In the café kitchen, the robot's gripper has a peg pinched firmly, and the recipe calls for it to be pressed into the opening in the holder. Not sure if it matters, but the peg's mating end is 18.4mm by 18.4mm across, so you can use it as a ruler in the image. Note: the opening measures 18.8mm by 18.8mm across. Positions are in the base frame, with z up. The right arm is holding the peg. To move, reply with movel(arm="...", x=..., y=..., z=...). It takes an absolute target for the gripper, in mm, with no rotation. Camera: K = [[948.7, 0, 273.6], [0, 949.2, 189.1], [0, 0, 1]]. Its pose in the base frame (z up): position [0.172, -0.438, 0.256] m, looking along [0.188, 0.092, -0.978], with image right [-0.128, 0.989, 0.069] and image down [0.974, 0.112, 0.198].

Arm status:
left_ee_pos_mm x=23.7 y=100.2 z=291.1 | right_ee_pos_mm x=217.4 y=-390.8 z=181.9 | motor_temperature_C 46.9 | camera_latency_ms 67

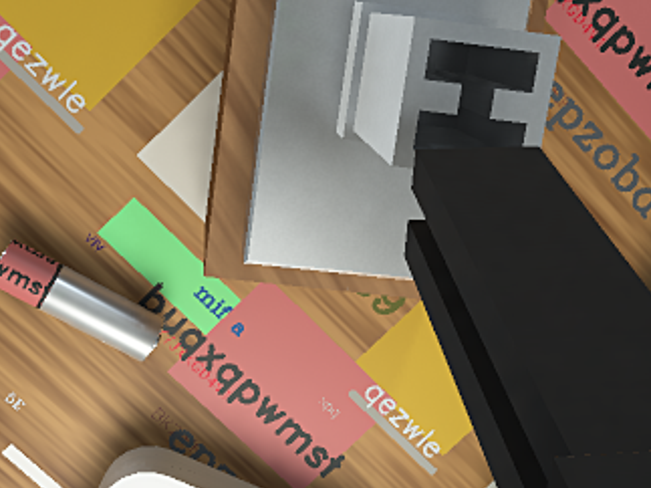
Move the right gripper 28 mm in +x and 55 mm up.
movel(arm="right", x=245.4, y=-390.8, z=236.9)
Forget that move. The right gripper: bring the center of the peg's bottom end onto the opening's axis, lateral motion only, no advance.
movel(arm="right", x=203.8, y=-386.5, z=181.9)
